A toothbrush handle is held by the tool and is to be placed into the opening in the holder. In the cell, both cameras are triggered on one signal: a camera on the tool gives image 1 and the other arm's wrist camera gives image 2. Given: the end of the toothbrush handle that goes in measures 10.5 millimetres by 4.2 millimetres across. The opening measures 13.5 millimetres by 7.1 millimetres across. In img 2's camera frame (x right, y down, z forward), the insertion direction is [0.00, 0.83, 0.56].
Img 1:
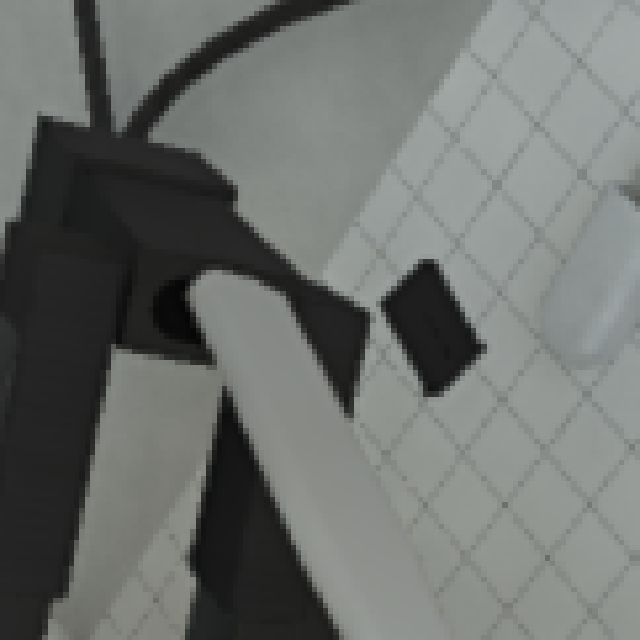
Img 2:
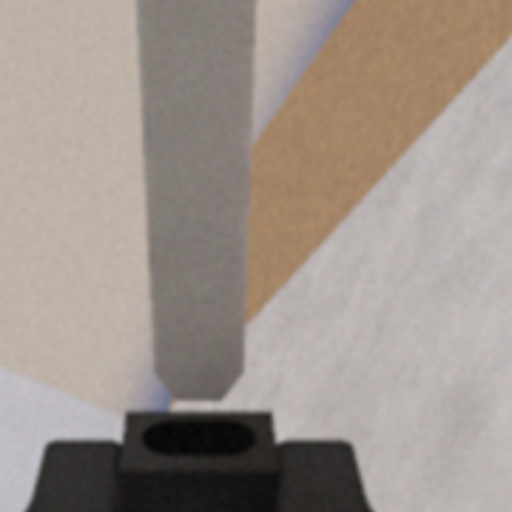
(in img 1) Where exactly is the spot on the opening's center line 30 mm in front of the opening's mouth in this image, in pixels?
(291, 407)

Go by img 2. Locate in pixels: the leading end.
(198, 394)

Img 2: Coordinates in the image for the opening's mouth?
(199, 437)

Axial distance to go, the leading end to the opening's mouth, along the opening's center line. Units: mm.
3.2 mm

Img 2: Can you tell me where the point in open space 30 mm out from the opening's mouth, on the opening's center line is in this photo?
(199, 195)

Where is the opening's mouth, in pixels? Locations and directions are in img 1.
(214, 315)

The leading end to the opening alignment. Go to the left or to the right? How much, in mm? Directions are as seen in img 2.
0.0 mm

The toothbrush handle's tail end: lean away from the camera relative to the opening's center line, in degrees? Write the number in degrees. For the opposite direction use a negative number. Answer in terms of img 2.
-9

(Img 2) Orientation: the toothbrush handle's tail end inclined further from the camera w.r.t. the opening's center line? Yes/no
no

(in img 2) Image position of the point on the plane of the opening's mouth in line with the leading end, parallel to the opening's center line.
(198, 416)

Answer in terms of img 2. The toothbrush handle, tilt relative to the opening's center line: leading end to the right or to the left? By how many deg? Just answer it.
0°

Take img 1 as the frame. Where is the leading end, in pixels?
(231, 285)

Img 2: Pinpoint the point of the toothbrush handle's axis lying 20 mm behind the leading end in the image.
(197, 254)

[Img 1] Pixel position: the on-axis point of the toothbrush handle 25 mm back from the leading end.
(284, 396)

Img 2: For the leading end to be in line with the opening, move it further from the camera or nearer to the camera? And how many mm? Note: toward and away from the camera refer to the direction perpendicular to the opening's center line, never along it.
4.3 mm nearer

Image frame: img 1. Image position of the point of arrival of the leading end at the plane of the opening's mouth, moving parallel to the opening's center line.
(223, 276)

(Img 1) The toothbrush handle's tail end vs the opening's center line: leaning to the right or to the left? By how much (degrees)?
3° left

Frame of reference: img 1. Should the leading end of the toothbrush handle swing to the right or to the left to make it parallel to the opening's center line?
left
